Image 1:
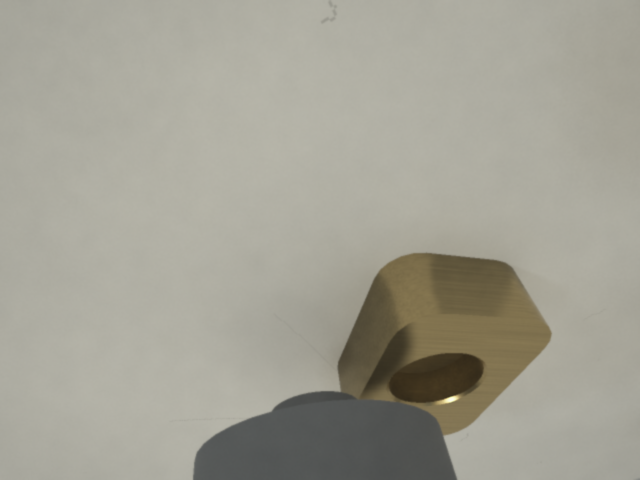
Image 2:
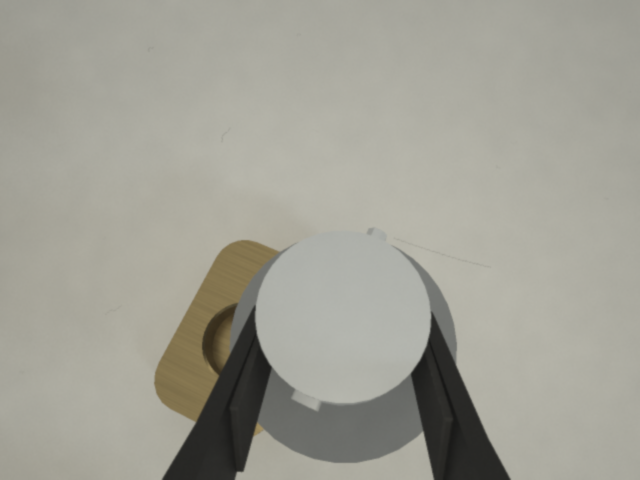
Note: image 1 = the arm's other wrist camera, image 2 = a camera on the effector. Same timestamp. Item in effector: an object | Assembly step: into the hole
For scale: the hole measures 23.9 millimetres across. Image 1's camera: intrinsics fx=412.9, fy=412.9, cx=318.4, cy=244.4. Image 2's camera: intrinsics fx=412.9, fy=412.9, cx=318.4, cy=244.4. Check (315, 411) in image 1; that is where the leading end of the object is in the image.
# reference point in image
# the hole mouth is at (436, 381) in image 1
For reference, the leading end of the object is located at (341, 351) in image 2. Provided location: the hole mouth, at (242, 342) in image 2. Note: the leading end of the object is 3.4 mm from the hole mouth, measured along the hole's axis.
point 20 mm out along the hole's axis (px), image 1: (464, 467)
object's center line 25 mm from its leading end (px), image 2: (341, 335)
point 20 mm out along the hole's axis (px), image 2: (227, 334)
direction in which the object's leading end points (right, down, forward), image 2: [0.05, 0.39, 0.92]
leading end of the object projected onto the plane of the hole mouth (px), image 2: (341, 352)
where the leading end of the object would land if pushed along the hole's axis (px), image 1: (314, 398)
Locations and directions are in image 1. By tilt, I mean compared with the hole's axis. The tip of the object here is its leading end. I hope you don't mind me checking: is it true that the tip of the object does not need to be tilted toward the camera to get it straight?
Yes
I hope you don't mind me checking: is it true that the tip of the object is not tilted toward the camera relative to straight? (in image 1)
No
